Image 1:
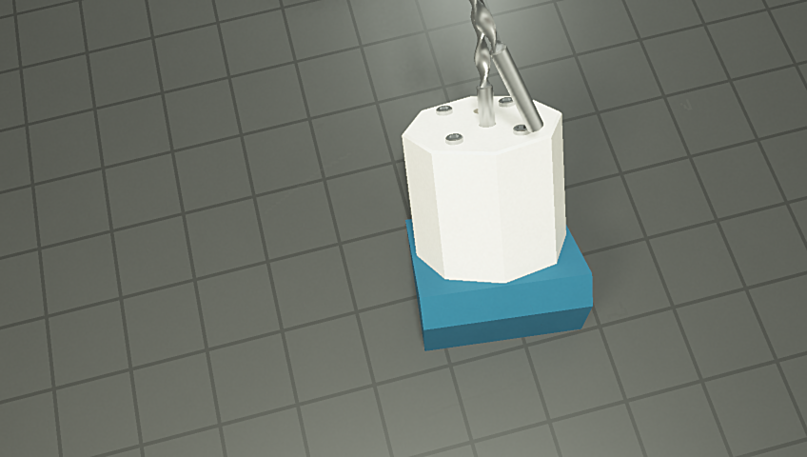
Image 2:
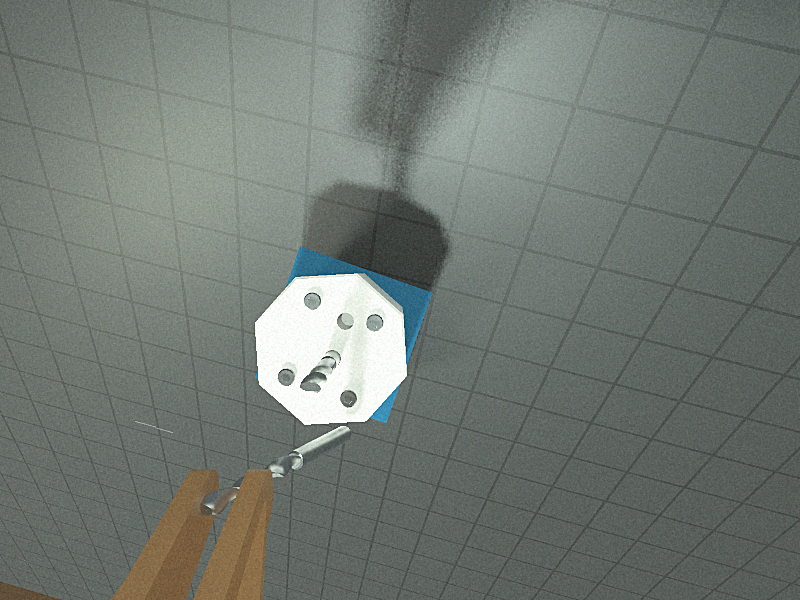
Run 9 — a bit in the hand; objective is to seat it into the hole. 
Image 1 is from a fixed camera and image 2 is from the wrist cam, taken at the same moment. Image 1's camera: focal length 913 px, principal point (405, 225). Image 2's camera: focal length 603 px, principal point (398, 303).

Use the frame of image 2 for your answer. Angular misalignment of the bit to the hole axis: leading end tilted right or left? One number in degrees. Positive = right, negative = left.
23
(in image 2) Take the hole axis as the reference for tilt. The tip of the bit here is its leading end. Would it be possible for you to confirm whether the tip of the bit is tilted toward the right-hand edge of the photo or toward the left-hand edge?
It is tilted toward the right-hand edge.
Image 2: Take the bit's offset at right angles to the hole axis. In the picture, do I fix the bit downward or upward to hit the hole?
Fix it upward in the picture.
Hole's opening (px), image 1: (481, 110)
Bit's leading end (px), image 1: (536, 128)
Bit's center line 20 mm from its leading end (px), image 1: (504, 63)
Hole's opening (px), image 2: (345, 321)
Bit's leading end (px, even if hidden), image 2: (344, 433)
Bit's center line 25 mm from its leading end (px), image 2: (293, 461)
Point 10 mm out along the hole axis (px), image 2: (341, 324)
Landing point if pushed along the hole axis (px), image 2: (346, 429)
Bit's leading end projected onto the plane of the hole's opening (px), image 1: (537, 143)
